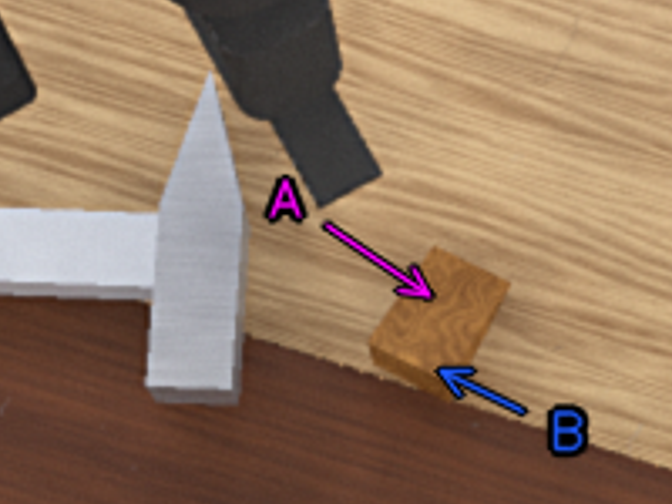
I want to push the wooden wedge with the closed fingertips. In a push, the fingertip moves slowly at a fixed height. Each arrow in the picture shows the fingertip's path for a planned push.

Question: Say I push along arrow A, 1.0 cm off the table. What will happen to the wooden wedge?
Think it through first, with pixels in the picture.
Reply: The push goes from (327, 225) to (428, 294).
In the picture, it goes mostly right.
The center of mass is at (432, 333).
The push's line passes above the center of mass.
Pushing right, above the center of mass, turns it clockwise.
Answer: It slides, and turns clockwise by about 25° (seen from above).
